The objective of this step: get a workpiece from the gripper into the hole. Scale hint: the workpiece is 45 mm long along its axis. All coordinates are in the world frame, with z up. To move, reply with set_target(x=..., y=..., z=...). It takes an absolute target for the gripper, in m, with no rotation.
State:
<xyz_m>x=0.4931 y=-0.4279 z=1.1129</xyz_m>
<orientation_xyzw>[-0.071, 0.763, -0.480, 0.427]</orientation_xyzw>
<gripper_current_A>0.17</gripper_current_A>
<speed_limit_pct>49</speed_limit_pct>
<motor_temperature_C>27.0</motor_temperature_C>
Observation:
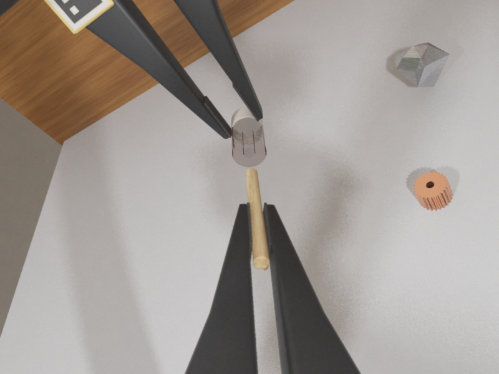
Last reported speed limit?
49%
